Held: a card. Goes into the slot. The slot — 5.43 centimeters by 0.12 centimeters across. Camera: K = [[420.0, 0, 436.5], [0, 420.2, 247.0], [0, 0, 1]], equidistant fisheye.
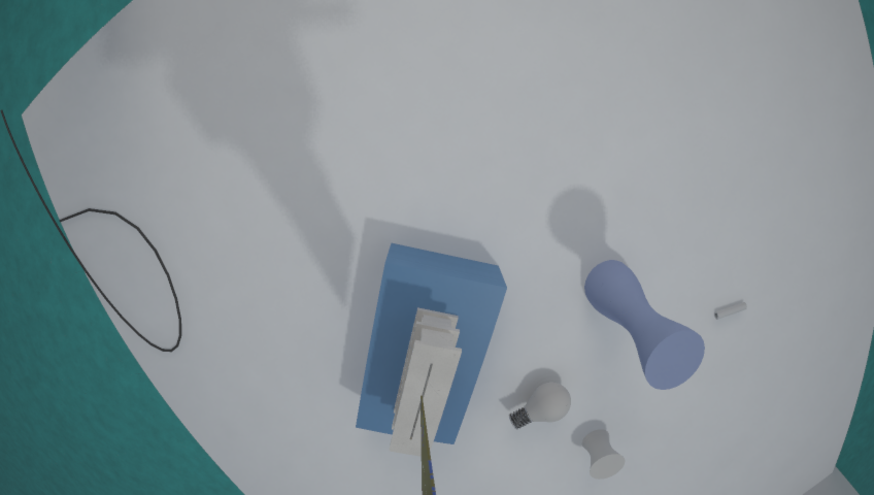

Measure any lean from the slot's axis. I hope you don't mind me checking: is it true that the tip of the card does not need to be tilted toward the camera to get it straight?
No

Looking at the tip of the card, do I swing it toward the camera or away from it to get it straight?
Toward

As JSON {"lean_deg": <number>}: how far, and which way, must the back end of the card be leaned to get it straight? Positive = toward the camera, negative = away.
{"lean_deg": -20}

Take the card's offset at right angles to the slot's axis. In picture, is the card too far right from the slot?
Yes

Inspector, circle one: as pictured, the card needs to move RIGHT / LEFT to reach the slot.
Left

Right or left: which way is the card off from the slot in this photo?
It's off to the right.

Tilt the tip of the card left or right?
Right

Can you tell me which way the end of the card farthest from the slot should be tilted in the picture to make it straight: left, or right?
Left

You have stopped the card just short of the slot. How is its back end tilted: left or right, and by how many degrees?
Right, 3°

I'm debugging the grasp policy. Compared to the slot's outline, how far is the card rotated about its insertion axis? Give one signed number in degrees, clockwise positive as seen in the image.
-12°

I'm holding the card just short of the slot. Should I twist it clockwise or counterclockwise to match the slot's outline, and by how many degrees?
Clockwise, 12 degrees.

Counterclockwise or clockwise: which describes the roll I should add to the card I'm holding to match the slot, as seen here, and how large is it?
Clockwise, 12°.
